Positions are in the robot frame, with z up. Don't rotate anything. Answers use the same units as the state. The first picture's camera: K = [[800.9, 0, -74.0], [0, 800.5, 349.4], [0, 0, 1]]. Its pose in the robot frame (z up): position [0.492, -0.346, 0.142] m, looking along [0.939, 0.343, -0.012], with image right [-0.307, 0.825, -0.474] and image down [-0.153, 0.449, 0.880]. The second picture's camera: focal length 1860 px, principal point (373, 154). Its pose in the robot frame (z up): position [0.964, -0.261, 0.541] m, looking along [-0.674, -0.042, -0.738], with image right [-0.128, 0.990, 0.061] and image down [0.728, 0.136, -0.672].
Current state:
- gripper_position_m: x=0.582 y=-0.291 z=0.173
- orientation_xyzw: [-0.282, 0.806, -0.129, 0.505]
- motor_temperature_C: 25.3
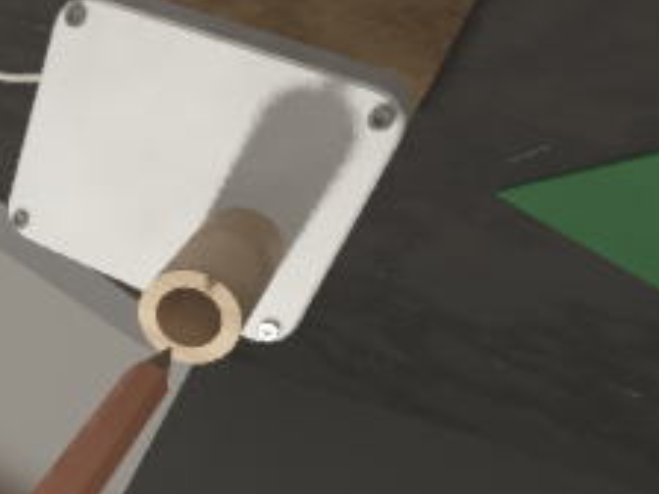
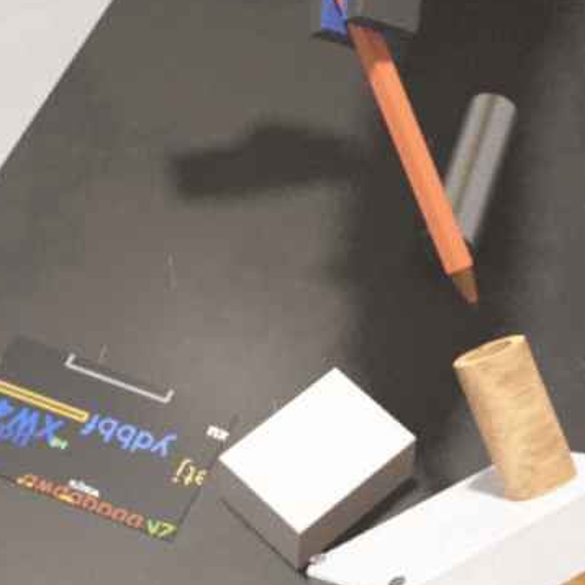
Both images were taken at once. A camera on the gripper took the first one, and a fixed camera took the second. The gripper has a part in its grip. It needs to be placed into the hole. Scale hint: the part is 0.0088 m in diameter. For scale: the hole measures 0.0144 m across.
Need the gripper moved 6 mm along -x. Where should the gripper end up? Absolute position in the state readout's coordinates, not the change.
x=0.576 y=-0.291 z=0.173
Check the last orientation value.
[-0.282, 0.806, -0.129, 0.505]
